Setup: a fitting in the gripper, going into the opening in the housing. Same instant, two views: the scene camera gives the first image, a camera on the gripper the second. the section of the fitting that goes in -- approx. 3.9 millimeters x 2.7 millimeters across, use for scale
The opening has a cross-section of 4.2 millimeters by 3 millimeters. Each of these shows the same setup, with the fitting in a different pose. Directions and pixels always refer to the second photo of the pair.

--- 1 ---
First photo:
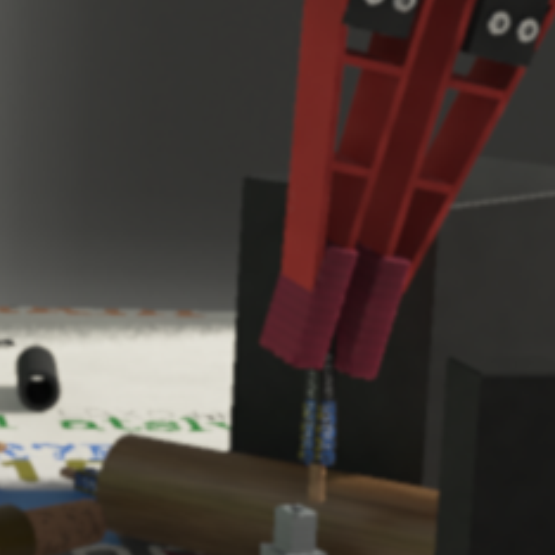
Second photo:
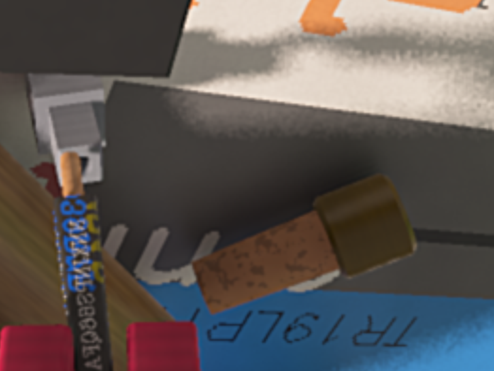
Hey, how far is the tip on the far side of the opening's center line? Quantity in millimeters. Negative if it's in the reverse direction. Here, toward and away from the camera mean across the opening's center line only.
-4.9
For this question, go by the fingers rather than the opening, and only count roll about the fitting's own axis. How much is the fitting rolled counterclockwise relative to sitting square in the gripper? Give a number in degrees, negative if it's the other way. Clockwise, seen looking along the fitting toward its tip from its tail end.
-2
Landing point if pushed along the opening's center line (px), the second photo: (66, 145)

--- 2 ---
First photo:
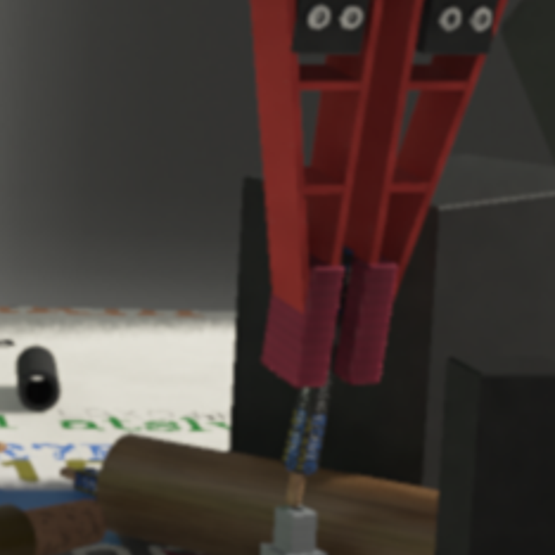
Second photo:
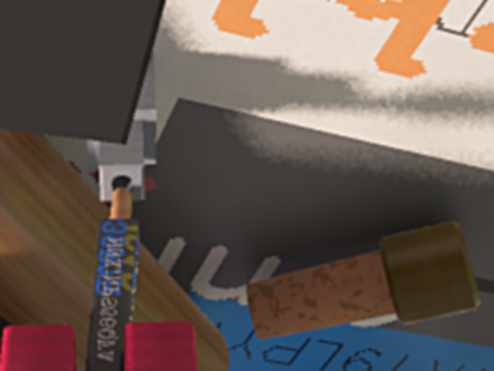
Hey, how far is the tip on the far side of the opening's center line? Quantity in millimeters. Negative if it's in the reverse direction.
1.8
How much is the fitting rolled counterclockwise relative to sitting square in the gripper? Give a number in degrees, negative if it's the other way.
0
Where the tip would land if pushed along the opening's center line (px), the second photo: (122, 193)
